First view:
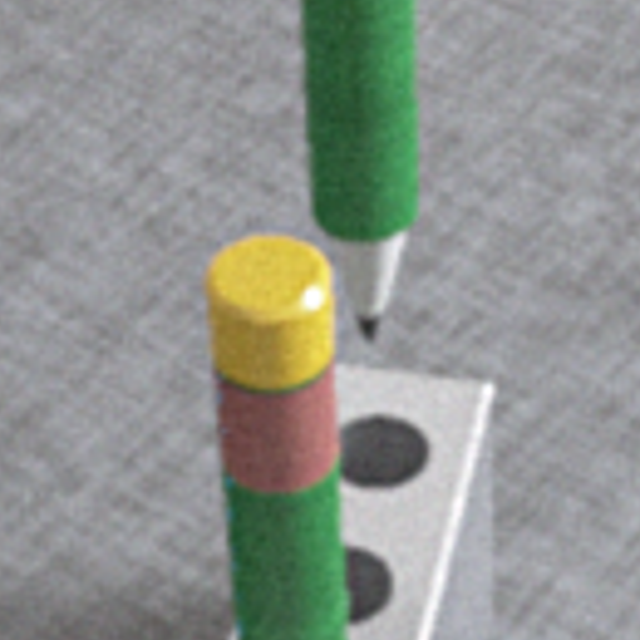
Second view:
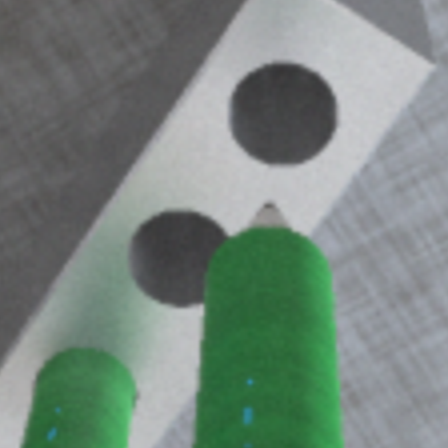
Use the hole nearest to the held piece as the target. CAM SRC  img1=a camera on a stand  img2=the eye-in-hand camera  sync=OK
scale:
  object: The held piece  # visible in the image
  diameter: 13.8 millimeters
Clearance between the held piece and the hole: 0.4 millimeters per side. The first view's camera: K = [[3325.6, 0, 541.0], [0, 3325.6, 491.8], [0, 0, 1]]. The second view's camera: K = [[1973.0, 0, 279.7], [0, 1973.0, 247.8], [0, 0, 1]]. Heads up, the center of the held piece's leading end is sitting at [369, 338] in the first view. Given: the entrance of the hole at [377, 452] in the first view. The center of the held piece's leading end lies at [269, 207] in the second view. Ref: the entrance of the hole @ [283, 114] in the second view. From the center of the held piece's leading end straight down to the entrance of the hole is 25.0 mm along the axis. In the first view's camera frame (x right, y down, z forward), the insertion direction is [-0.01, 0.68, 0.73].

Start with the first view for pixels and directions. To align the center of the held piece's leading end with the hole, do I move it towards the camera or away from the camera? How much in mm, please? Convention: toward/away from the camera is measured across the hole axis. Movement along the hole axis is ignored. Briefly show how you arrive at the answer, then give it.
The first view: leading end at [369, 338], hole at [377, 452]
The second view: leading end at [269, 207], hole at [283, 114]
Let g be the gap along the axis, d the offset away from the first view's camera, and s the offset to the right in the first view
s ≈ -0.5 mm
In the first view it looks 15.0 mm out along the axis: 0.69 g + 0.72 d = 15.0
In the second view it looks 11.0 mm out along the axis: 0.34 g - 0.88 d + 0.33 s = 11.0
Solving: g = 24.9 mm, d = -3.1 mm
Final answer: 3.1 mm away

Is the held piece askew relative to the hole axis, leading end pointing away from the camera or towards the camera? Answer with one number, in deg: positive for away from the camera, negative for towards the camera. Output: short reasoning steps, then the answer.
Leading end at [369, 338]
50 mm back along its center line: [358, 36]
If it were straight, that would be at [357, 40]
The difference has a component of 3.5 px away from the camera
At about 5.29 px/mm, that's 3.5 / 5.29 = 0.7 mm
Its tail end leans asin(0.7 / 50) = 1° that way, so its leading end points towards the camera
Final answer: -1

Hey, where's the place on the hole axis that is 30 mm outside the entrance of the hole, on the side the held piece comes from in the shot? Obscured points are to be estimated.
[371, 293]

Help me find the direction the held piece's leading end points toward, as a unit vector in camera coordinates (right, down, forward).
[-0.01, 0.69, 0.72]

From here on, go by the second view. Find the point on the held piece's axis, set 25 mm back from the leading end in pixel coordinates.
[268, 292]

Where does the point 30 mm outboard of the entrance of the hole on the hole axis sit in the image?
[282, 201]

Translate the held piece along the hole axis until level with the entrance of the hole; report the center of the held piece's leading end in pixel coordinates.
[270, 135]

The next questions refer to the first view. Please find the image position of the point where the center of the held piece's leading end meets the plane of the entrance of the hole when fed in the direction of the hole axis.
[374, 469]

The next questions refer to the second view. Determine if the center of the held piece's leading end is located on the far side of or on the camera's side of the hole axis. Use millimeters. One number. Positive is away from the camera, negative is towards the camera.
2.8
